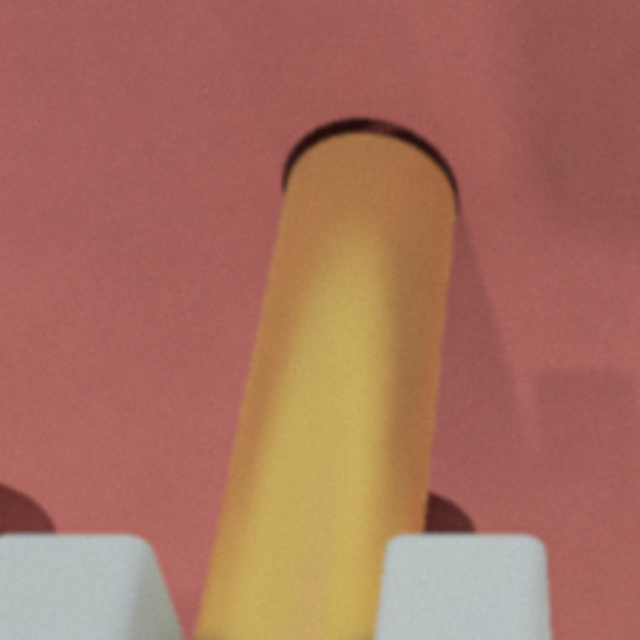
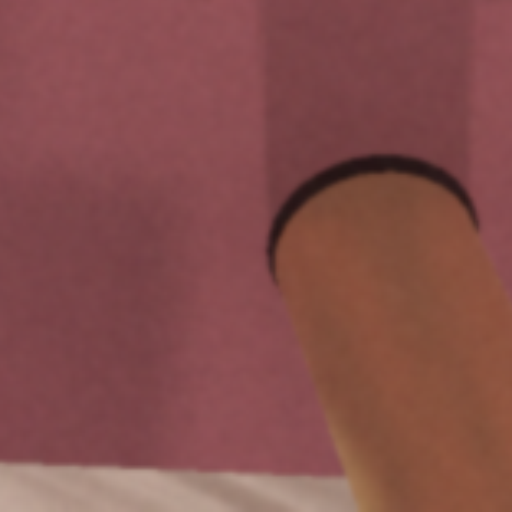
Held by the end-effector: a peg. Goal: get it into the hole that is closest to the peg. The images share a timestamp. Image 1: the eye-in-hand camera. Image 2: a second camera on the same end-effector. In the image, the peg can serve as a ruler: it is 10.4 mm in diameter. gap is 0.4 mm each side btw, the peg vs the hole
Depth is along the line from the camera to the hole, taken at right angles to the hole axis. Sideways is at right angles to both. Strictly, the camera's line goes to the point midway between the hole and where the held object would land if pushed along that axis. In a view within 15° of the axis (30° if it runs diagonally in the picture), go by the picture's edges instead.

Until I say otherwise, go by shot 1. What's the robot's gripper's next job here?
It's lined up and straight, so push it straight in.
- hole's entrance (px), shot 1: [370, 192]
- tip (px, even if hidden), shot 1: [373, 194]
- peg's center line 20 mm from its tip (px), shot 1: [338, 422]
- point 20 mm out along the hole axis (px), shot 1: [335, 420]
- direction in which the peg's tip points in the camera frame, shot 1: [0.00, -0.78, 0.63]
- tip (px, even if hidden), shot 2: [370, 243]
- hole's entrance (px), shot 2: [372, 241]
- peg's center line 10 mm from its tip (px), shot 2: [423, 370]
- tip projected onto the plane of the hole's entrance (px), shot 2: [369, 241]
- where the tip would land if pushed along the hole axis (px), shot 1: [373, 192]
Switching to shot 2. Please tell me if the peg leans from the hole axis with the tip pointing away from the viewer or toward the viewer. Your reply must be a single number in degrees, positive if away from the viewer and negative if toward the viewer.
0
